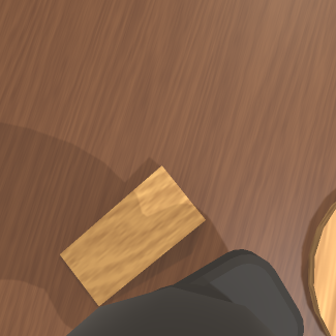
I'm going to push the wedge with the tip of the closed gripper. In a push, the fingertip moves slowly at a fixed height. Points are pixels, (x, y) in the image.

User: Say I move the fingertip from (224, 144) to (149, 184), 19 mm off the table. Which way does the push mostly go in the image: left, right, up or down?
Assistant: left

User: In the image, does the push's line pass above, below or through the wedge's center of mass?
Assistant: Above it

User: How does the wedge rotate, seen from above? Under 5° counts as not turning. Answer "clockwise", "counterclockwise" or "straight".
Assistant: counterclockwise
